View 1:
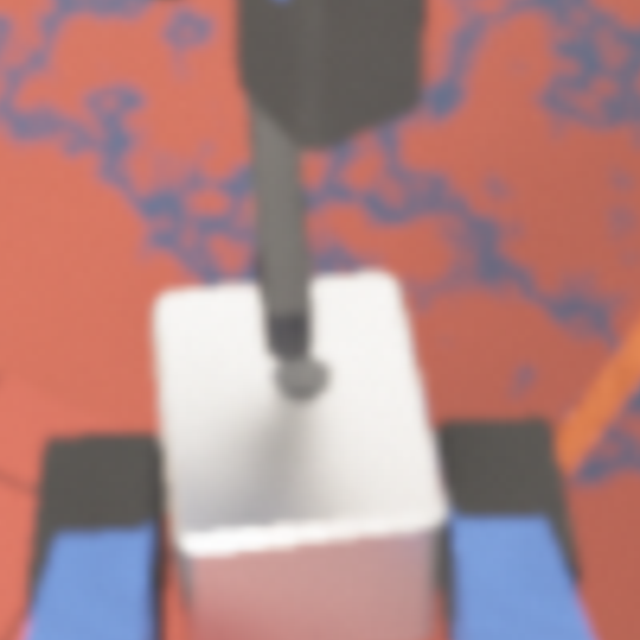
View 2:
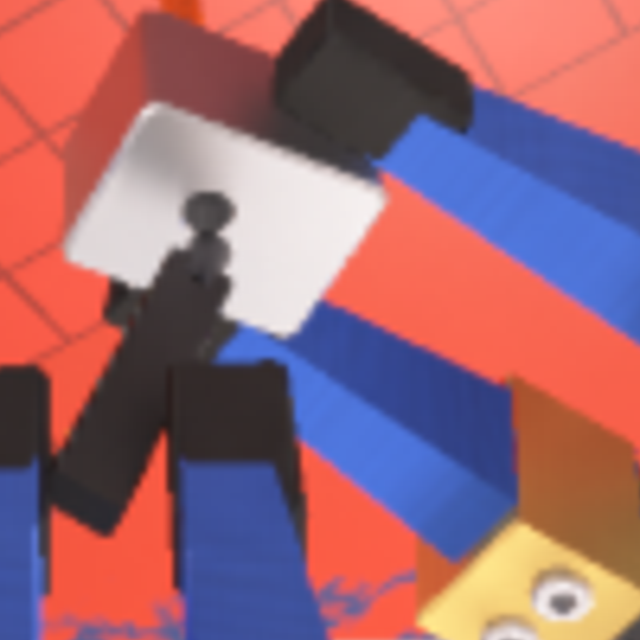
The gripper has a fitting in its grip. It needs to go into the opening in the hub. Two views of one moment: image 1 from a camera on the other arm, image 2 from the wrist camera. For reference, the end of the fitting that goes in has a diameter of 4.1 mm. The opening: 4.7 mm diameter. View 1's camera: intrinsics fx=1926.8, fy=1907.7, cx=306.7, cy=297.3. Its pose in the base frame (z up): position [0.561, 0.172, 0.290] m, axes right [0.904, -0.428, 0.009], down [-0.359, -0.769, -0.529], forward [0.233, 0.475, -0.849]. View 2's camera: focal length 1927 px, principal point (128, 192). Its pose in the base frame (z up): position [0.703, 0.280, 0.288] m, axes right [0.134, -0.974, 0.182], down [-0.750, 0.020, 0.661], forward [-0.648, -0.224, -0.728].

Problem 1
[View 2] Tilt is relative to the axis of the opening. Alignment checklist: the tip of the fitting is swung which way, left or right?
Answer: right
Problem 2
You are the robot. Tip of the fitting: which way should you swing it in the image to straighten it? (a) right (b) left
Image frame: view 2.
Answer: b
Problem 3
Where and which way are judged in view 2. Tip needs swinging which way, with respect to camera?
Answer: Toward the camera.
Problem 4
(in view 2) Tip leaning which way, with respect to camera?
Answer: Away from the camera.
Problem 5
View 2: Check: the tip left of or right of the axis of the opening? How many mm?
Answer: 0 mm
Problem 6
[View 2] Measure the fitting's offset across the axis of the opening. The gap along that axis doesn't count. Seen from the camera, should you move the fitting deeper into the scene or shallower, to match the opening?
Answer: Shallower
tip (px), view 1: (290, 348)
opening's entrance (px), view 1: (302, 376)
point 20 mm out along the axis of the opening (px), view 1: (301, 184)
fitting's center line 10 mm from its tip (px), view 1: (280, 225)
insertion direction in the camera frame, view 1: [0.00, 0.67, 0.74]
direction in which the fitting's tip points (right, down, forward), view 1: [0.06, 0.88, 0.47]
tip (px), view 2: (210, 249)
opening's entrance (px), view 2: (208, 213)
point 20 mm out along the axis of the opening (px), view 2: (222, 365)
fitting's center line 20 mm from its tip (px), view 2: (146, 375)
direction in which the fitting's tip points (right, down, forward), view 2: [0.29, -0.47, 0.83]
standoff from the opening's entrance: 4 mm
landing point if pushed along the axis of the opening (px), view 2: (207, 222)
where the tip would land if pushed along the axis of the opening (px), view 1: (290, 382)
